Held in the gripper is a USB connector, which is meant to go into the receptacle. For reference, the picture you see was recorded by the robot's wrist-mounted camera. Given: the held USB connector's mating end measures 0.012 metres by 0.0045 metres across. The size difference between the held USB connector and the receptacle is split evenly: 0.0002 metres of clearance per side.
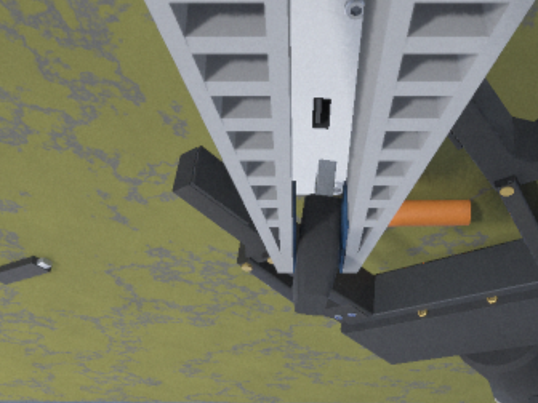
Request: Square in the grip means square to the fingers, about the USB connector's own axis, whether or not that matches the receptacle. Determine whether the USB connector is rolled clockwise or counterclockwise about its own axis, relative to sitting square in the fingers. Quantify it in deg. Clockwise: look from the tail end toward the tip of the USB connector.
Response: clockwise, 4 deg
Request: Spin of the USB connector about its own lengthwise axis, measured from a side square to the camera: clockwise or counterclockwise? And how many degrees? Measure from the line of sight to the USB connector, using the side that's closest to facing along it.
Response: clockwise, 3 deg
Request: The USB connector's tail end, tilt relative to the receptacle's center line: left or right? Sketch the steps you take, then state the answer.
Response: Tip at (325, 173)
30 mm back along its center line: (313, 277)
If it were straight, that would be at (321, 276)
The difference has a component of 8.0 px left
At about 4.18 px/mm, that's 8.0 / 4.18 = 1.9 mm
Its tail end leans asin(1.9 / 30) = 4° that way, so its tip points right
Answer: left
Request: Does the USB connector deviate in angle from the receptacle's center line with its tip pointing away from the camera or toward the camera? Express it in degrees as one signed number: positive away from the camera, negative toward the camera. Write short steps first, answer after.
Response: If it were straight, the USB connector would be seen about 54° from end-on
It's seen about 56° from end-on
Its tail end leans 56 - 54 = 2° away from the camera, so its tip points toward the camera
Answer: -2
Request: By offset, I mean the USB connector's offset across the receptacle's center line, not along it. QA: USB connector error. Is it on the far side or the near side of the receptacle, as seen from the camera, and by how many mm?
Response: Near side, 1.7 mm
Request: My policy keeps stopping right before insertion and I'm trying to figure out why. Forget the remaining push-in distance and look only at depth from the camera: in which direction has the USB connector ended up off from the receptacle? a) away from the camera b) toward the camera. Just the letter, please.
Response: b
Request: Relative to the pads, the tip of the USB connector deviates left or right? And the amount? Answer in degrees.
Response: right, 6 deg
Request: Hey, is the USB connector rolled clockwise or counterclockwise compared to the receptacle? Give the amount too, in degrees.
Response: clockwise, 5 deg
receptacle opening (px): (321, 113)
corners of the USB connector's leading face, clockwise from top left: (319, 158), (337, 160), (330, 186), (314, 184)
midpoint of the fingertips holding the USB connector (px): (317, 251)
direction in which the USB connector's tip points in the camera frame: [0.11, -0.92, 0.39]
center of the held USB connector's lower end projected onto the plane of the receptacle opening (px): (327, 109)
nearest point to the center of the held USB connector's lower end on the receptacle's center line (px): (319, 176)
